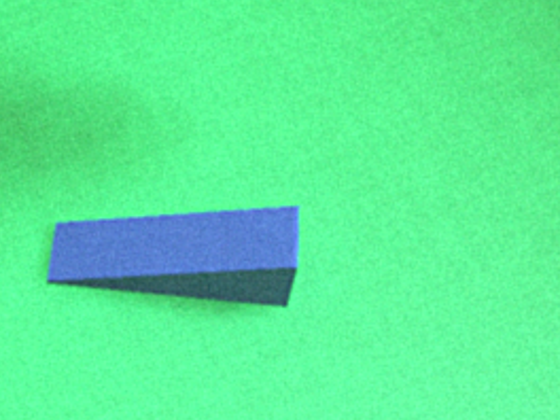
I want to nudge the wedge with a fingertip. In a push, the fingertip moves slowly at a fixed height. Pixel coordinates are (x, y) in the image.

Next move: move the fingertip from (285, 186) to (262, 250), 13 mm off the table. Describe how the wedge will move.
It slides, and turns clockwise by about 20° (seen from above).
